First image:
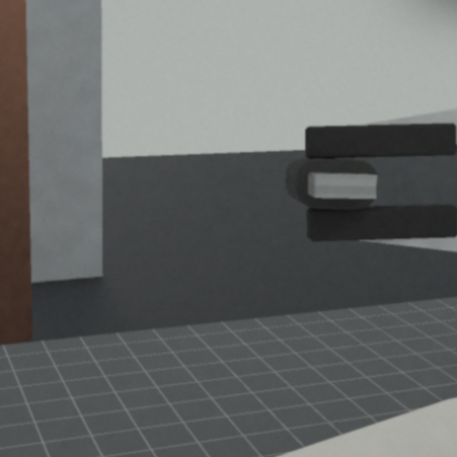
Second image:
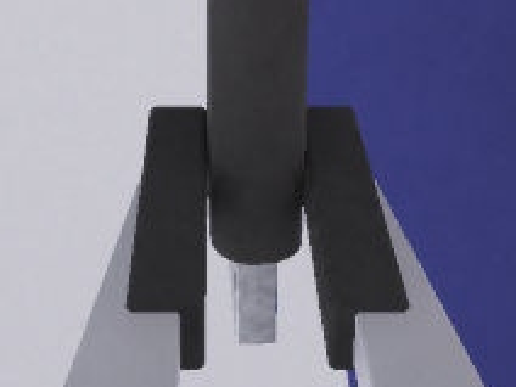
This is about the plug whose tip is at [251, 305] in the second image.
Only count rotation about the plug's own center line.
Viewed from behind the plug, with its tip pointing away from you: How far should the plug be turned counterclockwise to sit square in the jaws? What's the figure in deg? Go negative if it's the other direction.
-3
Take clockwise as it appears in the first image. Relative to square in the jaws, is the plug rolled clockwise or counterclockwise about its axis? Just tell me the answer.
Clockwise
